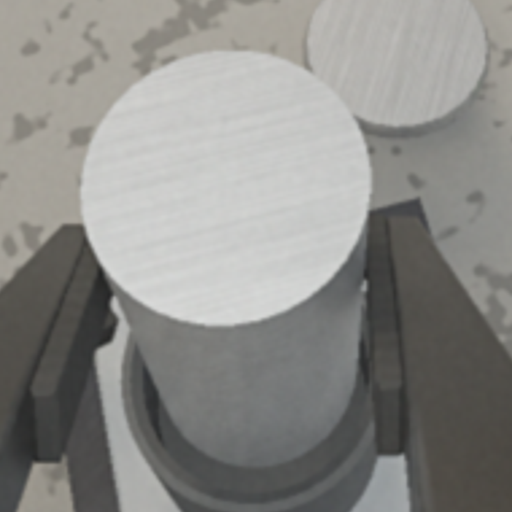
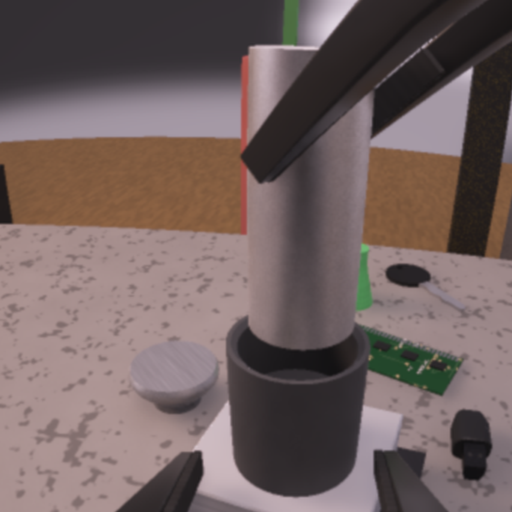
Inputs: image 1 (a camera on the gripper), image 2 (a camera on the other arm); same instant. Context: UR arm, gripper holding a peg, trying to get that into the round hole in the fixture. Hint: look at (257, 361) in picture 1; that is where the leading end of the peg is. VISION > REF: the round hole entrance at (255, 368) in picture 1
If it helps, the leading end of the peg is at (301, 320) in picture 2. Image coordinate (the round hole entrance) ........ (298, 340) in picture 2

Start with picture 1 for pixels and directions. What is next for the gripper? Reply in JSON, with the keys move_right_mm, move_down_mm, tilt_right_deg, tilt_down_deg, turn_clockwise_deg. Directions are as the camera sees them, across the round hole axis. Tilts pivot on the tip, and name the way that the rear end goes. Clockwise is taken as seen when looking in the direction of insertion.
{"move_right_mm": -0.6, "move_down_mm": -0.4, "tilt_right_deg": 0, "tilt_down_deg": 0, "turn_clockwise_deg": 0}
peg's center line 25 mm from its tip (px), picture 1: (247, 303)
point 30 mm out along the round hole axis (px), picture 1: (241, 302)
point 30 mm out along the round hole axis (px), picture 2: (302, 222)
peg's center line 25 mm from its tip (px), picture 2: (305, 220)
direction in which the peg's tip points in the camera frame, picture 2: [-0.06, 0.85, 0.52]
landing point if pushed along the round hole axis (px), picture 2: (300, 339)
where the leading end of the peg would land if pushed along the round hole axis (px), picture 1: (259, 371)
